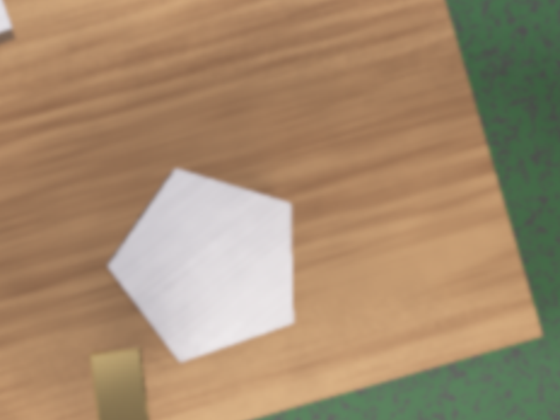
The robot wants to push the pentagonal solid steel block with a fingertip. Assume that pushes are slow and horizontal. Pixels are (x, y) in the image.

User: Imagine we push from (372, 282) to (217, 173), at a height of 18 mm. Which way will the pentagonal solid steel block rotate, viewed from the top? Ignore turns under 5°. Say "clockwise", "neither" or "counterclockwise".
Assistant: counterclockwise
